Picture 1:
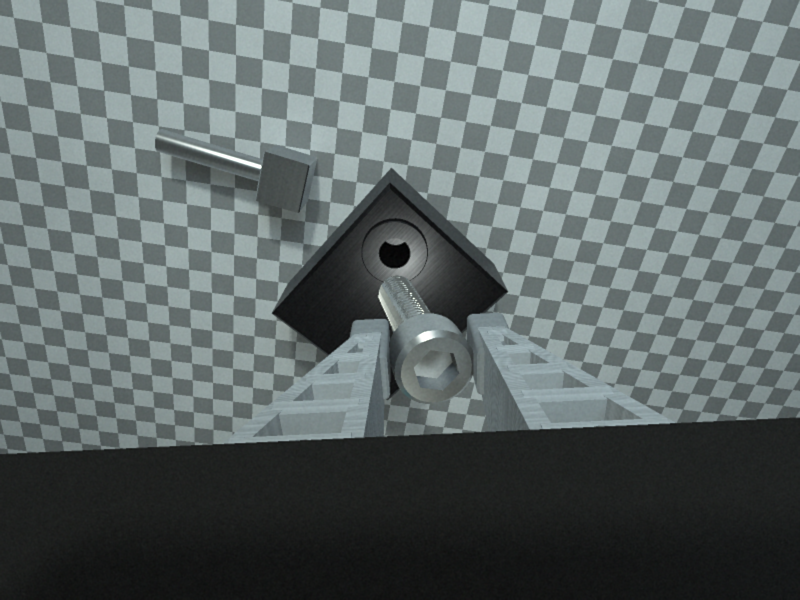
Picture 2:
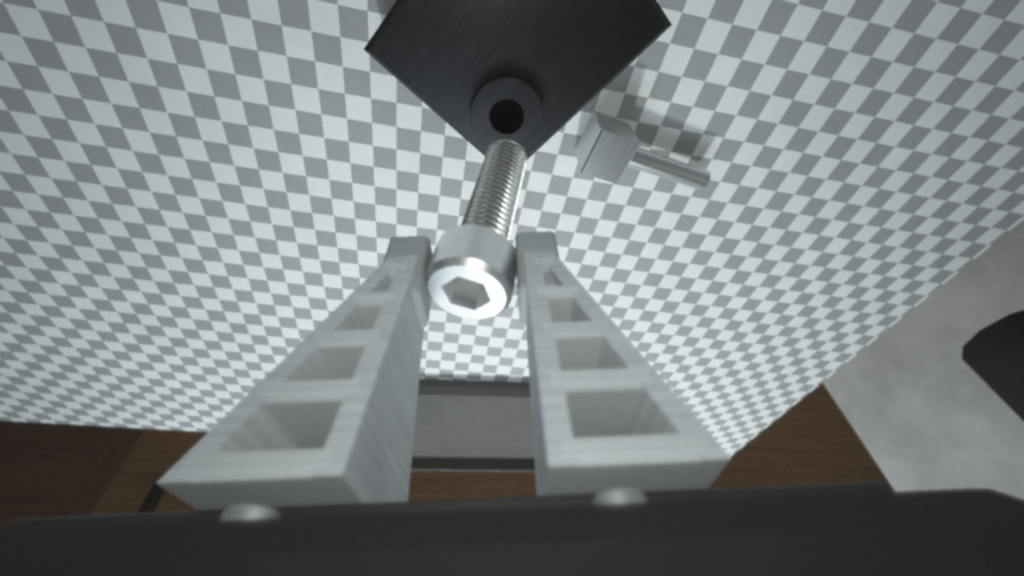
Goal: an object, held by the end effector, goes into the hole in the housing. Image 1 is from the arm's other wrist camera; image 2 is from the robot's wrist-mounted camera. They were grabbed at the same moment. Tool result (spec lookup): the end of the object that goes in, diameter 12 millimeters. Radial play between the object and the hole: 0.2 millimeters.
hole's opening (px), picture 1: (394, 253)
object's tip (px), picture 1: (396, 292)
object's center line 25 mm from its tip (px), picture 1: (411, 321)
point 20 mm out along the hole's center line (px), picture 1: (394, 272)
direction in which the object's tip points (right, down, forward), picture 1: [-0.18, -0.34, 0.92]
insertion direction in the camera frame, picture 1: [0.00, -0.42, 0.91]
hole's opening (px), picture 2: (506, 117)
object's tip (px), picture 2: (506, 156)
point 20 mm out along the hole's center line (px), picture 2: (508, 142)
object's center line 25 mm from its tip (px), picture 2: (491, 209)
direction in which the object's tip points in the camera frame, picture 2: [0.15, -0.73, 0.66]
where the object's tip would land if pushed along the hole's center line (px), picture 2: (504, 112)
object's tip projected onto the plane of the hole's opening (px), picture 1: (396, 257)
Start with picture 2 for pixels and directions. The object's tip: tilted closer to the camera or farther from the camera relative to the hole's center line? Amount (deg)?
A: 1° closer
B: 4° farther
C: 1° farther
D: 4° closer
D
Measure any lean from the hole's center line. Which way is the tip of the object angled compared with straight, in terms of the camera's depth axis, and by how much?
Toward the camera, 4°
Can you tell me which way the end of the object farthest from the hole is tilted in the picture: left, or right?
Left
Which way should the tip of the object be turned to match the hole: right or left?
Left
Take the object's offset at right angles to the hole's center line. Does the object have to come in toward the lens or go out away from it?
out
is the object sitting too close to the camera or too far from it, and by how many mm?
too close to the camera, 1.7 mm
